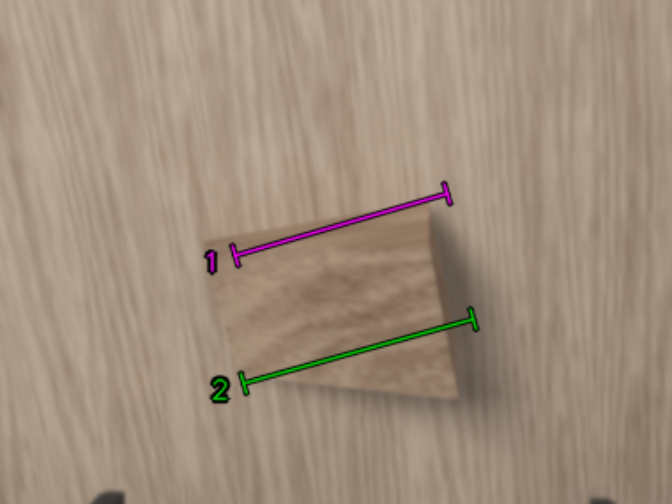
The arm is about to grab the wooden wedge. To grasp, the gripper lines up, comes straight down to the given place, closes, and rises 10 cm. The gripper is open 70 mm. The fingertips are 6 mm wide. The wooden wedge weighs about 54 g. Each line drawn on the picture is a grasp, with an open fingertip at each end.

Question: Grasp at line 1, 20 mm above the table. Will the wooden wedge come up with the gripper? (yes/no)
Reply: no
